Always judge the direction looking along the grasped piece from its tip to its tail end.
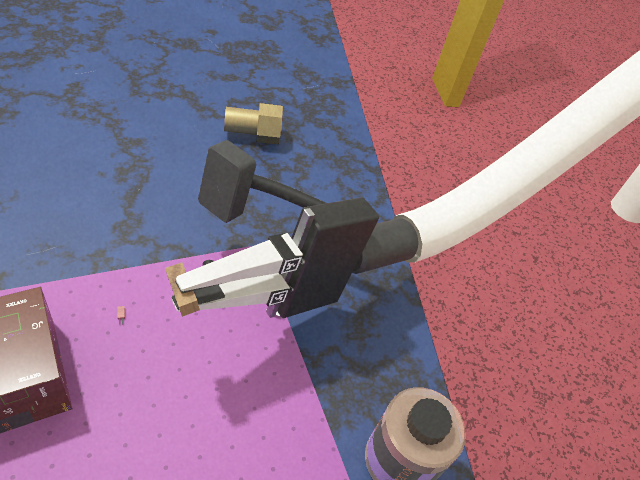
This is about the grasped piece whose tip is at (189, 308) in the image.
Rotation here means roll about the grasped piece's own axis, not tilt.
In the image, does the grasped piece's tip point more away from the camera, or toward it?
Toward

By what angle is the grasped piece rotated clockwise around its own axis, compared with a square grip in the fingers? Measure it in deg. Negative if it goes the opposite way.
-19
